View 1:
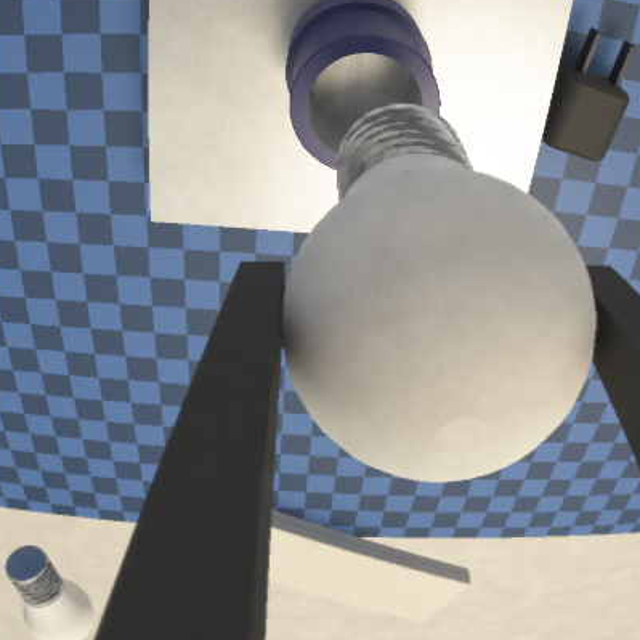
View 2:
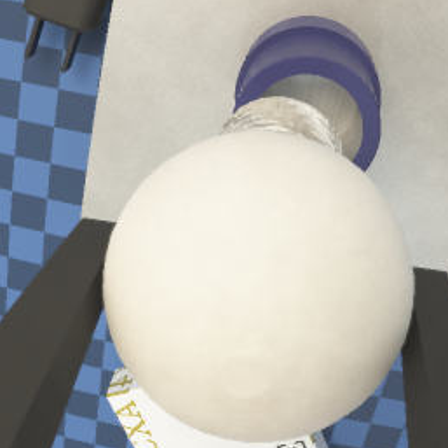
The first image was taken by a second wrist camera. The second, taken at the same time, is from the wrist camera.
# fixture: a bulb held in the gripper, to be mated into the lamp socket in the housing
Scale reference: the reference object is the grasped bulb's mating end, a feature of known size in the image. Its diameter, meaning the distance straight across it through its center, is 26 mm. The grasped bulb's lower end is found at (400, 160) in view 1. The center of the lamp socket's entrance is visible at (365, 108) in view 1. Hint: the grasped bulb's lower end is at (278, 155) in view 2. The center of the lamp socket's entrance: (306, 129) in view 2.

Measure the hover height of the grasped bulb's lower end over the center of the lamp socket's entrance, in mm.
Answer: 25.4 mm
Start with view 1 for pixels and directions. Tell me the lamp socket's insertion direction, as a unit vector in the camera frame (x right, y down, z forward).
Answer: [-0.02, -0.58, 0.82]
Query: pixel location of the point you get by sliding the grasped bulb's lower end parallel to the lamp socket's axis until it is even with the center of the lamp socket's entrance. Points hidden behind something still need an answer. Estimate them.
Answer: (389, 115)
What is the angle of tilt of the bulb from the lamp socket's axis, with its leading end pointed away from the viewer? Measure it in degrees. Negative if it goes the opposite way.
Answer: 0
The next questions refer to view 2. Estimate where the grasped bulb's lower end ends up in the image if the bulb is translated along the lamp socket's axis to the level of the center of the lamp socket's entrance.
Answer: (283, 119)
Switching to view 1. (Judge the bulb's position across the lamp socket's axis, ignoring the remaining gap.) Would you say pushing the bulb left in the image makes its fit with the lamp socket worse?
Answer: No
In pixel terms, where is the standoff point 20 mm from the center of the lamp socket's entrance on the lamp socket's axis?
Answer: (371, 141)
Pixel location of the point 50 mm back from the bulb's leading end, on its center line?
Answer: (435, 308)
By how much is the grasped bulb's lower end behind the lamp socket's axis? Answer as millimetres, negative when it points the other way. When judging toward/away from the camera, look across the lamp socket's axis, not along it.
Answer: 3.0
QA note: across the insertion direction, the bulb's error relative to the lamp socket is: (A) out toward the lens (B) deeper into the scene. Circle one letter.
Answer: B
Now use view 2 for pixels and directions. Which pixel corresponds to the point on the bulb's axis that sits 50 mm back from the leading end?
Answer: (260, 274)
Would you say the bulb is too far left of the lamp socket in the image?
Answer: Yes
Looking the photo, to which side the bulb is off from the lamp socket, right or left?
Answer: Left
